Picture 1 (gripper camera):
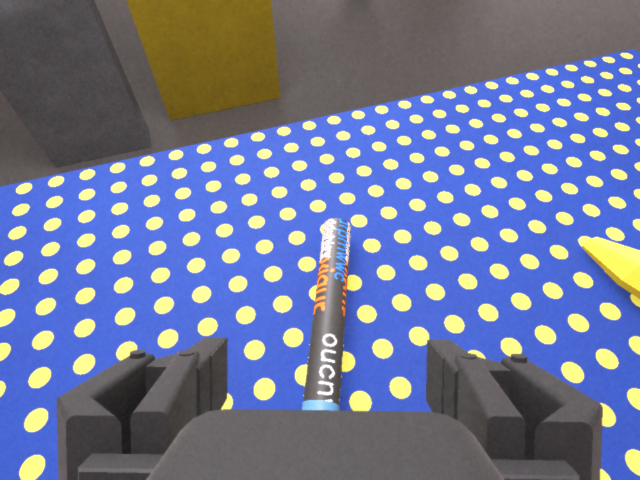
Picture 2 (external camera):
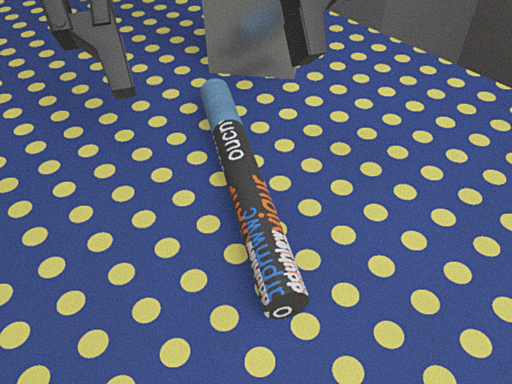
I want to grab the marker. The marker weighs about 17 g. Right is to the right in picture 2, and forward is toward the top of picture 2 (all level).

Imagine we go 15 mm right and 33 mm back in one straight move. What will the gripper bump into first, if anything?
Nothing
